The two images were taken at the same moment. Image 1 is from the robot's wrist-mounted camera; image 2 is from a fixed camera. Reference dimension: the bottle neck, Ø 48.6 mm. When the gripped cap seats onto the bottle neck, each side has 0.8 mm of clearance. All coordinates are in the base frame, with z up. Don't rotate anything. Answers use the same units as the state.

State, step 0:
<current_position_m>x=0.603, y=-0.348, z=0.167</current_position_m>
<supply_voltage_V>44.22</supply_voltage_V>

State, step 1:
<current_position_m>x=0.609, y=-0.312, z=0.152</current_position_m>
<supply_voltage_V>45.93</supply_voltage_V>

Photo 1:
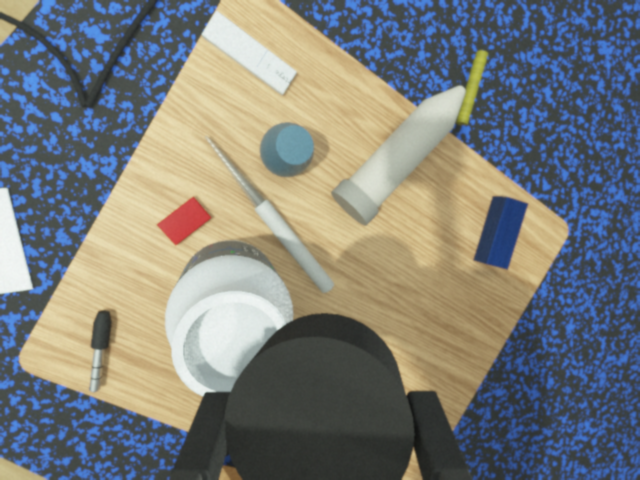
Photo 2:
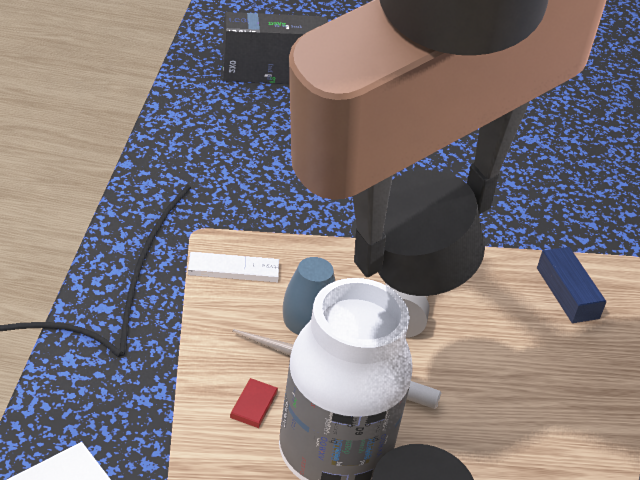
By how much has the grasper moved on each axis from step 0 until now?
x=0.006, y=0.036, z=-0.015
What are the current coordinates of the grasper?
x=0.609, y=-0.312, z=0.152
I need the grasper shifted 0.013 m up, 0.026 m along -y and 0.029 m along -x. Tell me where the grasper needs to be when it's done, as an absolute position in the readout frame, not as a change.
x=0.580, y=-0.338, z=0.165
